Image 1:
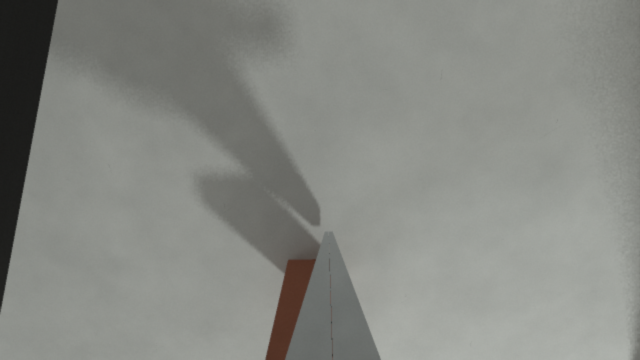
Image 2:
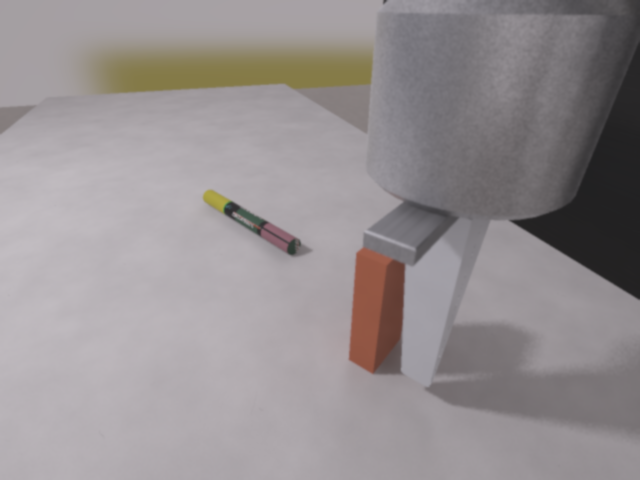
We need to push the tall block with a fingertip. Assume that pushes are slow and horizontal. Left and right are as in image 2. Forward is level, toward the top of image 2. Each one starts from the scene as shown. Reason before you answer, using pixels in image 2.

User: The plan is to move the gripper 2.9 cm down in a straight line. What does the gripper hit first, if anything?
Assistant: Path of the gripper's tip: [416, 377] to [409, 409]
Height above the table: 1.3 cm to -1.6 cm
After 1.4 cm, a finger hits the table at [423, 400].
Answer: The table

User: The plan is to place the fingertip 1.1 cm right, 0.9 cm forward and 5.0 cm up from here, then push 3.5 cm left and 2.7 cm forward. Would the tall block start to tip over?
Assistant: Center of mass: [381, 301]
Path: [448, 296] to [370, 263]
The push is 6.3 cm up, and the edge of the base is 0.9 cm past the center of mass.
Tipping takes table friction over about 0.1, and most tables have more.
Answer: Yes.
